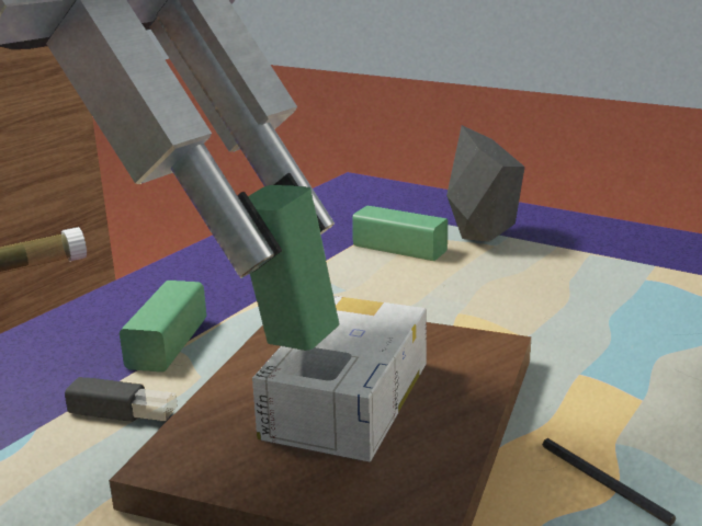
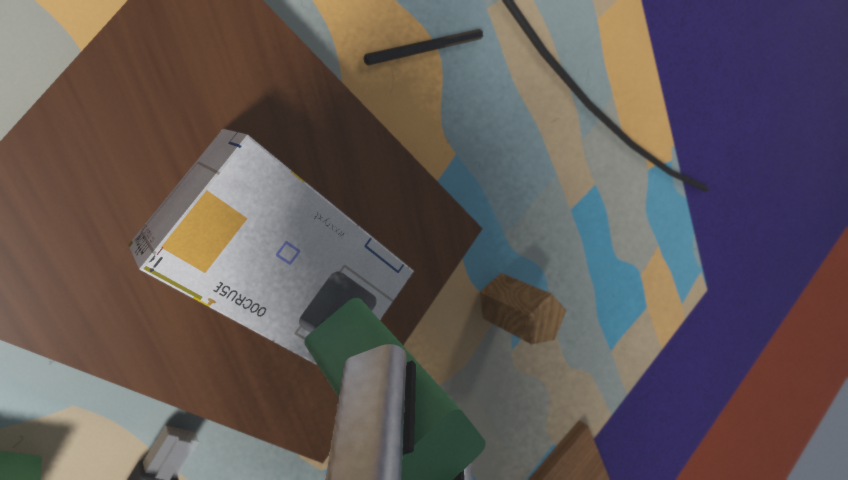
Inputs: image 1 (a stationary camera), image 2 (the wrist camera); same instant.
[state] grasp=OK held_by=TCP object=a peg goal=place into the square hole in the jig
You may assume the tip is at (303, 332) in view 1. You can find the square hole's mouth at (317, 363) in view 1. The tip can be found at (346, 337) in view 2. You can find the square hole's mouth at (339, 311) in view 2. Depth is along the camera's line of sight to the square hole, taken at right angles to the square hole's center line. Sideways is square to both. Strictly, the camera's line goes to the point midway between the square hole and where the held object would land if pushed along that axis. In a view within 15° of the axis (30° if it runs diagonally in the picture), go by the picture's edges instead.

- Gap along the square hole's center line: 12.1 mm
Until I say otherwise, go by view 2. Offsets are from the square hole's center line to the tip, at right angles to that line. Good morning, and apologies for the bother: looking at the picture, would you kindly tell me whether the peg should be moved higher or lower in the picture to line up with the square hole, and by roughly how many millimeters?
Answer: Higher, by 4.9 mm
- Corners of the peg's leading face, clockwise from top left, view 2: (300, 341), (356, 294), (388, 333), (337, 378)
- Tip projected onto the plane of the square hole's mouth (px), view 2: (330, 323)
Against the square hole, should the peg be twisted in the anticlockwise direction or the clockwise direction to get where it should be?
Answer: anticlockwise
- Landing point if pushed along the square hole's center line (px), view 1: (304, 361)
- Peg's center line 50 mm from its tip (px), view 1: (274, 209)
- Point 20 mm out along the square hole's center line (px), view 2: (367, 333)
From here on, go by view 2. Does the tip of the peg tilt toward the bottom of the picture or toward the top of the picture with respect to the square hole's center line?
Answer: Up
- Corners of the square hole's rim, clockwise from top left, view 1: (301, 345), (354, 353), (333, 382), (278, 372)
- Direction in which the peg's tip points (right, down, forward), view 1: [0.18, 0.90, 0.40]
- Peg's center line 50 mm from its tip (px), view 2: (430, 445)
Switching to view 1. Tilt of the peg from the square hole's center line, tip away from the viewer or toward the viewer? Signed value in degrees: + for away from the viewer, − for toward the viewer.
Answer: 0
